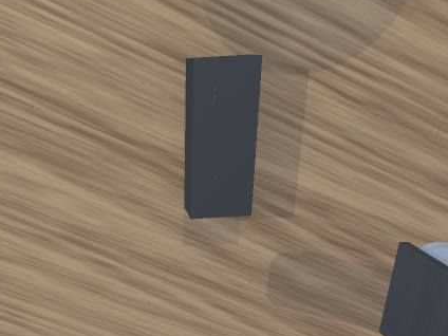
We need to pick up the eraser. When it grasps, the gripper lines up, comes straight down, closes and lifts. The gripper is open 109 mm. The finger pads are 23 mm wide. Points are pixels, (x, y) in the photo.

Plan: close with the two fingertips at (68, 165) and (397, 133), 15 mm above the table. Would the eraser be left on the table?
Yes.
